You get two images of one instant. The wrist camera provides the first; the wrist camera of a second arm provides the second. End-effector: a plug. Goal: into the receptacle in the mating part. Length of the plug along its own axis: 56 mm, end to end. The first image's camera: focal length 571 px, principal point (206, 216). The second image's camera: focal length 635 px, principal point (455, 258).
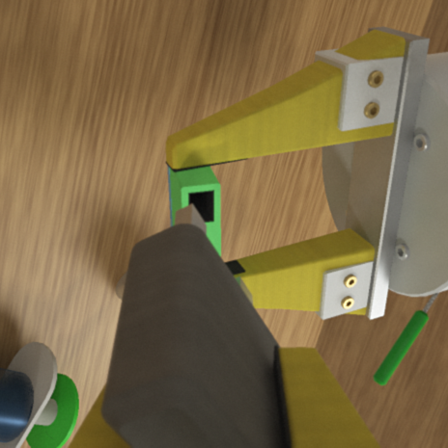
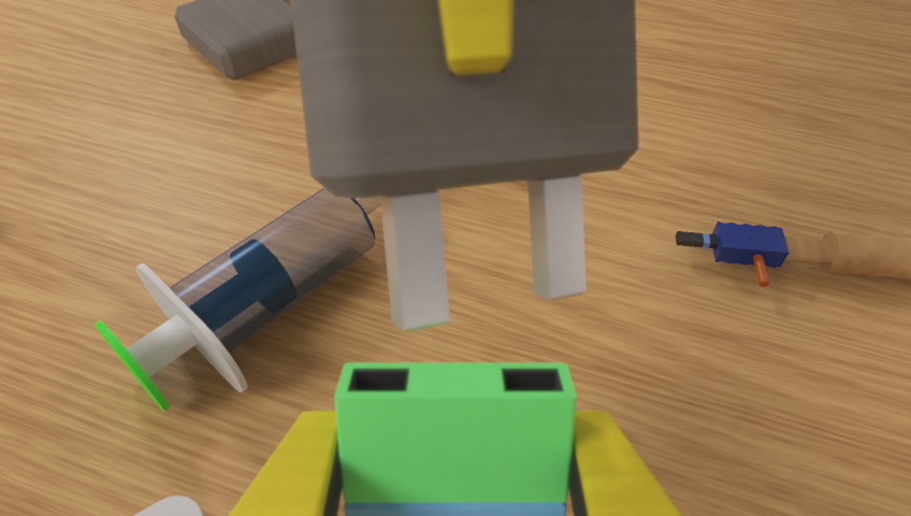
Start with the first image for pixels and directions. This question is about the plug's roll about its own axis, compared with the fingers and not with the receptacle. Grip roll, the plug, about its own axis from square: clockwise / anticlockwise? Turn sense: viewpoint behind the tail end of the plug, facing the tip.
anticlockwise
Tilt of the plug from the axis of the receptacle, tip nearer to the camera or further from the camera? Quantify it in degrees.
0°
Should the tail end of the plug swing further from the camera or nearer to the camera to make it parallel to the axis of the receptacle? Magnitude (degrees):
0°
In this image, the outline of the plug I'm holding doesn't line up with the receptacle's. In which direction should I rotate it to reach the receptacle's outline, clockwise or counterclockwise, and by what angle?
Clockwise, 28°.
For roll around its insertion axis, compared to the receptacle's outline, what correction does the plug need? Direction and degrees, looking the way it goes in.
Clockwise 28°
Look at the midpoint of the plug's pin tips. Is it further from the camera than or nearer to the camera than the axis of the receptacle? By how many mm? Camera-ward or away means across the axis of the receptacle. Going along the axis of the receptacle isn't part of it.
nearer, 5 mm
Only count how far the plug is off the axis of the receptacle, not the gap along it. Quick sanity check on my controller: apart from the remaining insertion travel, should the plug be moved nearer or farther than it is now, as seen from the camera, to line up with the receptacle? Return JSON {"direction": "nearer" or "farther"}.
{"direction": "farther"}
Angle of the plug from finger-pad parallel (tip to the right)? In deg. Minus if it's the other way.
0
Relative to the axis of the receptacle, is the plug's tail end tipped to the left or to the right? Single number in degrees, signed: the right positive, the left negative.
-13
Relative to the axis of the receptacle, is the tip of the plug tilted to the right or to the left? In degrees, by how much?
right, 13°
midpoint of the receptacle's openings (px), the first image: (202, 247)
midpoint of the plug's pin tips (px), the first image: (215, 253)
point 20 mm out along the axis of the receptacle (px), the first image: (221, 295)
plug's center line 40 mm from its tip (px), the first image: (218, 401)
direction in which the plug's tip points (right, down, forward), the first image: [0.00, -0.55, 0.84]
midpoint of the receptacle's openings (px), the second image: (455, 379)
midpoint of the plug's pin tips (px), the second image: (494, 309)
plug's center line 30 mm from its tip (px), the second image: (479, 82)
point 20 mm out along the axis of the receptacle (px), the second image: (455, 250)
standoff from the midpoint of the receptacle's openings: 12 mm
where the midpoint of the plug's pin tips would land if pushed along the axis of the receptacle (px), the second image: (492, 382)
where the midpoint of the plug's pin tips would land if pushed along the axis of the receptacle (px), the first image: (205, 228)
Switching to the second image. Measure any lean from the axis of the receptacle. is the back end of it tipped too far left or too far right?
left
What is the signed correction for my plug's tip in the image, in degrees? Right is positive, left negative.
-5°
